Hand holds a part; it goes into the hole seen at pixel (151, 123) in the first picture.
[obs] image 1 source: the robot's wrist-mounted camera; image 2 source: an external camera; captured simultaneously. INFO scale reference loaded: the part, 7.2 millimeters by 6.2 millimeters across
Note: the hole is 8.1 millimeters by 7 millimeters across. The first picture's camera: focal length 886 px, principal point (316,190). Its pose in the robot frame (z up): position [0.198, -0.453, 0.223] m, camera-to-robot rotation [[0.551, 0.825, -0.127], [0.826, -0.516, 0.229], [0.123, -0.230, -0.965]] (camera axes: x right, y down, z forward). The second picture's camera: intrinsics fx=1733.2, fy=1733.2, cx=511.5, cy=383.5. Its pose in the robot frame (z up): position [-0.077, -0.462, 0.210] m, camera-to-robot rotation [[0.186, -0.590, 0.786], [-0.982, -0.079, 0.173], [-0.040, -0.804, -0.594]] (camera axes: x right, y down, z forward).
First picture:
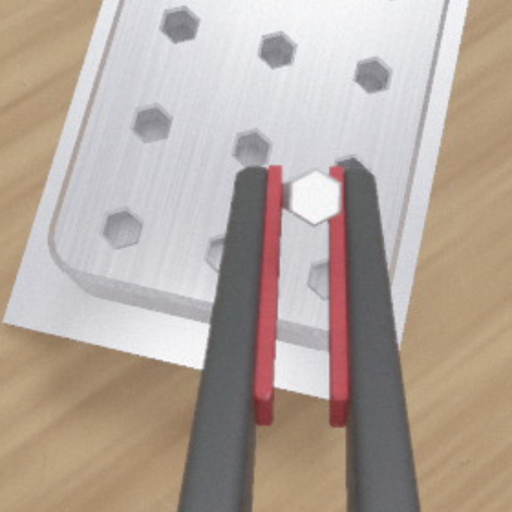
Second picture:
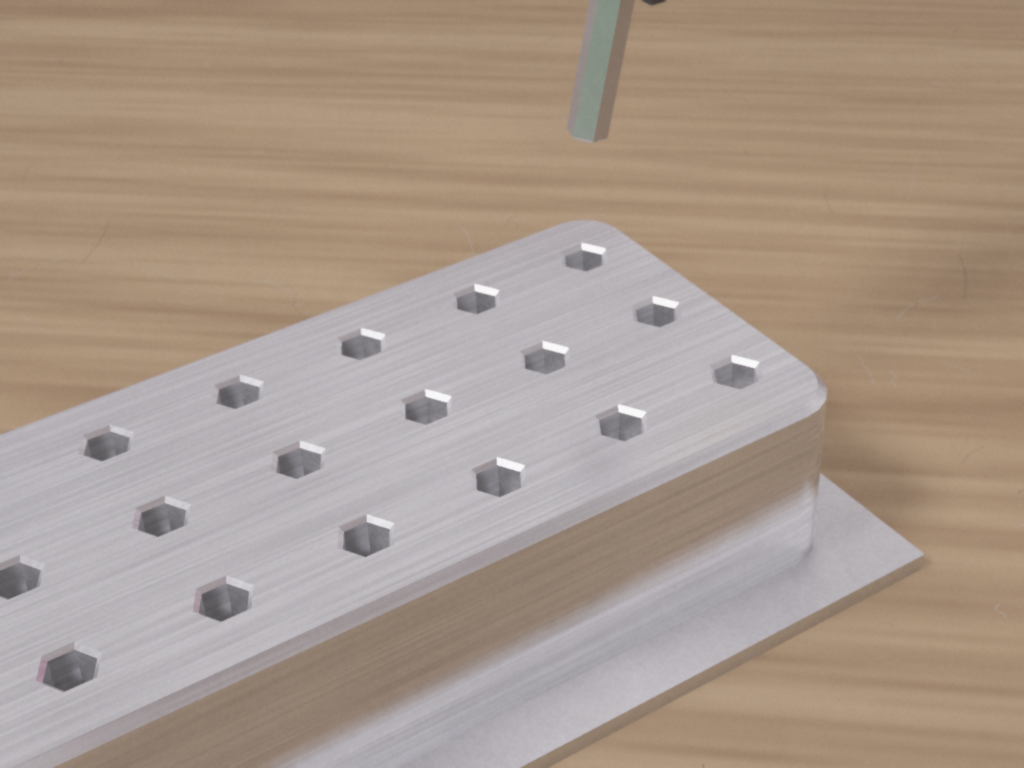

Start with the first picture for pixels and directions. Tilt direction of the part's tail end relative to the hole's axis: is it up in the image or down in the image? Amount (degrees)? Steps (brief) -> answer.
Leading end at (295,195)
50 mm back along its center line: (314,197)
If it were straight, that would be at (336,103)
The difference has a component of 91.7 px down in the image
At about 7.93 px/mm, that's 91.7 / 7.93 = 11.6 mm
Its tail end leans asin(11.6 / 50) = 13° that way, so its leading end points up in the image
So: down, 13 degrees

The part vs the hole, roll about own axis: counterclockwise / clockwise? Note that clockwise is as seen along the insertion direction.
counterclockwise

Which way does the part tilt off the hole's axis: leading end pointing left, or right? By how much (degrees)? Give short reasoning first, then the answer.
Leading end at (295,195)
50 mm back along its center line: (314,197)
If it were straight, that would be at (336,103)
The difference has a component of 19.9 px left
At about 8.15 px/mm, that's 19.9 / 8.15 = 2.4 mm
Its tail end leans asin(2.4 / 50) = 3° that way, so its leading end points right
So: right, 3 degrees

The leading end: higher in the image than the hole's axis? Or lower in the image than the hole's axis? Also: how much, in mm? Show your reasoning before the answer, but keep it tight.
Leading end at (295,195), hole at (151,123)
Gap along the axis ≈ 33.1 mm
Pushed straight in, it lands at (279,230)
Its miss has a component of 103.7 px down in the image
Scale that way ≈ 4.54 px/mm
Offset = 103.7 / 4.54 = 22.8 mm
So: lower, 22.8 mm

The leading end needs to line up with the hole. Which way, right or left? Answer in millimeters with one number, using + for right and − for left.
-27.9

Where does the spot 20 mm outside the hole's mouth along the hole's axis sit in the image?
(145,91)

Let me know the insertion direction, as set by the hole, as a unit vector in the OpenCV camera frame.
[-0.12, 0.23, 0.97]

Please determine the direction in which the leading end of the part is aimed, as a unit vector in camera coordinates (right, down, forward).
[-0.07, 0.00, 1.00]

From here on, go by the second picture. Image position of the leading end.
(586,135)

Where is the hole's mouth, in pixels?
(621,422)

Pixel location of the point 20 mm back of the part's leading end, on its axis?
(608,20)

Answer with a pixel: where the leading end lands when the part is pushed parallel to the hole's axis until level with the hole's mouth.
(589,300)

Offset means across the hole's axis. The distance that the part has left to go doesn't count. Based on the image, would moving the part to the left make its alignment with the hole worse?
Yes
